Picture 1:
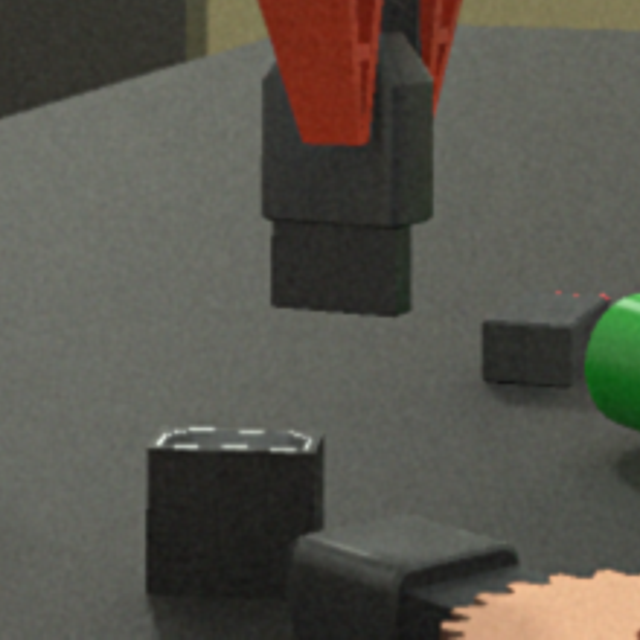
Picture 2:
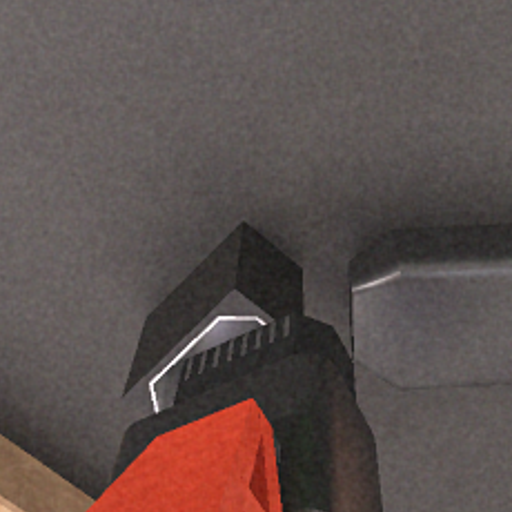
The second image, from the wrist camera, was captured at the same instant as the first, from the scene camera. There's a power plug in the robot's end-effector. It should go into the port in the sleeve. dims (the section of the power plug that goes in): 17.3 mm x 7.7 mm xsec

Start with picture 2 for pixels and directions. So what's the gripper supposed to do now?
Turn the power plug 20.9 deg anticlockwise, as seen from its back end. Move the power plug 5 mm to the left and 13 mm away from the viewer. Then guide it straight in.
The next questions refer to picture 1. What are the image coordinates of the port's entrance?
(236, 439)
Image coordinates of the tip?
(345, 308)
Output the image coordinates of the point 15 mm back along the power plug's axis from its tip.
(346, 189)
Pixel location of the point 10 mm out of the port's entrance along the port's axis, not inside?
(237, 359)
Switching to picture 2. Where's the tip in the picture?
(257, 364)
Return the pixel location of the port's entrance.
(212, 371)
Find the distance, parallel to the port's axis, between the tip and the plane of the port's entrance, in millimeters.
16 mm
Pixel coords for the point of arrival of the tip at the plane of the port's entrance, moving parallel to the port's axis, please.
(262, 282)
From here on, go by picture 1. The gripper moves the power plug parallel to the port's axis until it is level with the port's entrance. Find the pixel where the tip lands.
(345, 435)
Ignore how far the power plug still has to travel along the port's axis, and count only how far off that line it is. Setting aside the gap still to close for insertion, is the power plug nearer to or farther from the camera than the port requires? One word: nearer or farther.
farther
